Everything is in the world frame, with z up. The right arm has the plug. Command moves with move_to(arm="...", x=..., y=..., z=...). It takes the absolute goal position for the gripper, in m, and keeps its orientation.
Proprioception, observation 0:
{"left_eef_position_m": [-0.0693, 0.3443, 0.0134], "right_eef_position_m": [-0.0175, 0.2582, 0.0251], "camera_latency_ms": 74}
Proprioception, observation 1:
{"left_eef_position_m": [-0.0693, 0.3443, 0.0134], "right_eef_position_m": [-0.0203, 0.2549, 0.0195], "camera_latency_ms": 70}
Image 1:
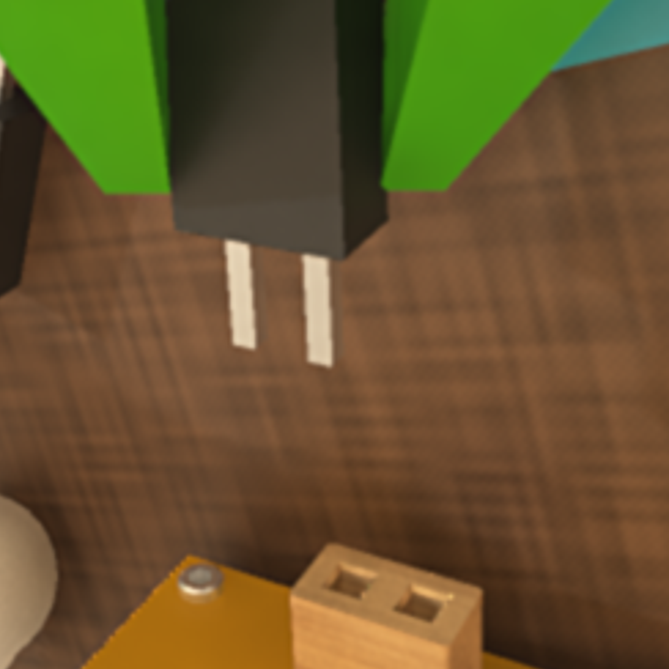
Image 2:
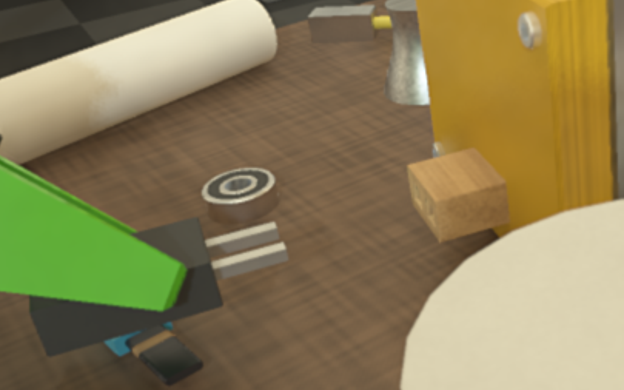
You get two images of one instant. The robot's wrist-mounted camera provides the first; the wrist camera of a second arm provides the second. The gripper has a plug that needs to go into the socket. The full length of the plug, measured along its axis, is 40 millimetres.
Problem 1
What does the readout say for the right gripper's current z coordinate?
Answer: 0.0195 m

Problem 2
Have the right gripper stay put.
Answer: move_to(arm="right", x=-0.0203, y=0.2549, z=0.0195)

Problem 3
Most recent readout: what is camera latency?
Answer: 70 ms
